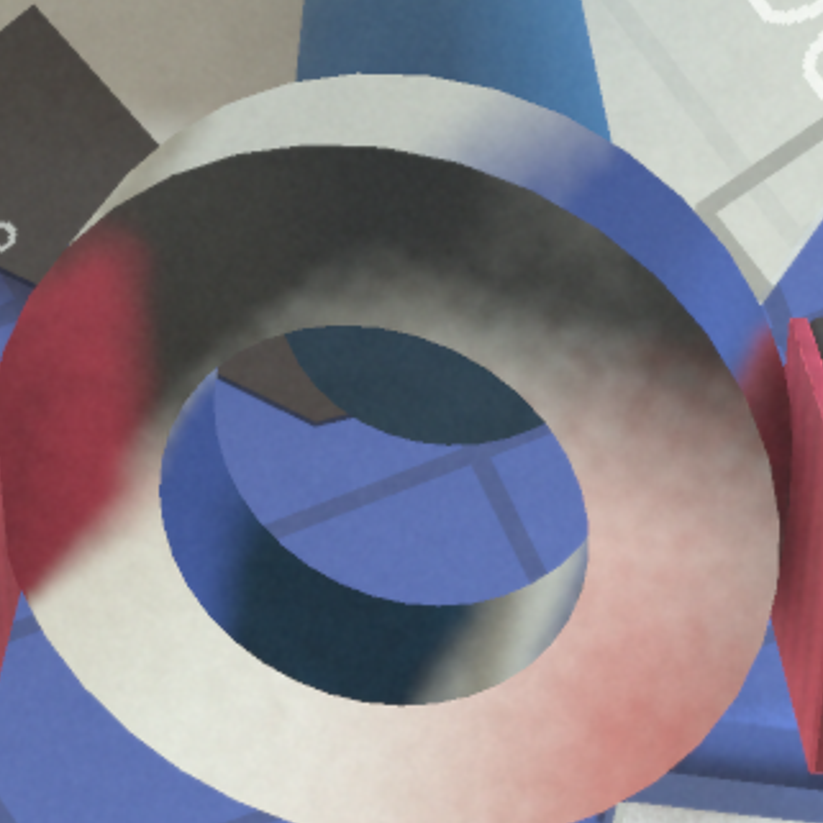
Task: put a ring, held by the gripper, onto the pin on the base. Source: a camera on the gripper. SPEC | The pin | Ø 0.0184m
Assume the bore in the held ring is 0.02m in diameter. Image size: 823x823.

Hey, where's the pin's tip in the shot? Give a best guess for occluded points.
(456, 287)

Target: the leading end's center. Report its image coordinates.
(412, 431)

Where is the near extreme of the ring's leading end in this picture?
(398, 72)

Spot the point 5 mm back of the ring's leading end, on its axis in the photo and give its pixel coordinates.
(388, 482)

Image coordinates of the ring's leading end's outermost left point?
(55, 404)

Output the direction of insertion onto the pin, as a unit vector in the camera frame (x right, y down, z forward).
[0.00, -0.50, 0.87]

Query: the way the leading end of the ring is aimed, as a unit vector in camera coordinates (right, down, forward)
[0.22, -0.49, 0.84]

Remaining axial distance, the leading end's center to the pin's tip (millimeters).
8 mm

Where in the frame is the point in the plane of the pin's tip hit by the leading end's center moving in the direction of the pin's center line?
(410, 353)

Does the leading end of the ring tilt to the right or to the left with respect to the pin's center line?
Right

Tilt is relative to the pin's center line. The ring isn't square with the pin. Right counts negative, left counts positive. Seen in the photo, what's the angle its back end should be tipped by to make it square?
-13°

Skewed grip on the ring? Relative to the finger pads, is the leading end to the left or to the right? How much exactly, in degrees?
13 degrees right

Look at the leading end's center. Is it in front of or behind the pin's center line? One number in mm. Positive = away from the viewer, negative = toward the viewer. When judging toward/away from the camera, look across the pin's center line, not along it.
4

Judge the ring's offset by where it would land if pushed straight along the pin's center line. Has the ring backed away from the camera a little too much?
Yes

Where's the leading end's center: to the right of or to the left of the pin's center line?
Left
